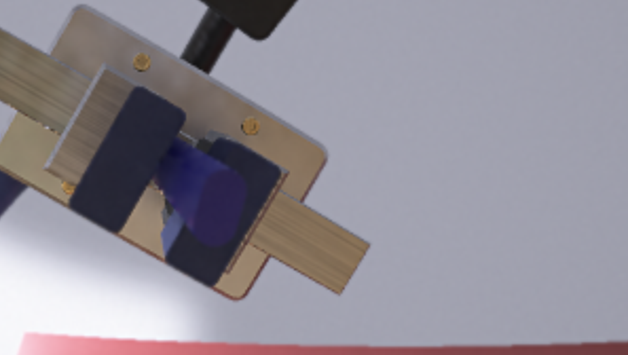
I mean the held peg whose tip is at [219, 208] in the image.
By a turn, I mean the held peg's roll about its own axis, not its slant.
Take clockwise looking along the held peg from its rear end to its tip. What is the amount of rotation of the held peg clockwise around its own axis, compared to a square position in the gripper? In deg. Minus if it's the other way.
15
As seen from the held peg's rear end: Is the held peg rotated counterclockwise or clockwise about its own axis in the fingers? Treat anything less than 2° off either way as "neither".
clockwise
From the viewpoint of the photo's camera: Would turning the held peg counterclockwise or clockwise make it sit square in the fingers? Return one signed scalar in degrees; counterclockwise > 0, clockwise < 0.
-15
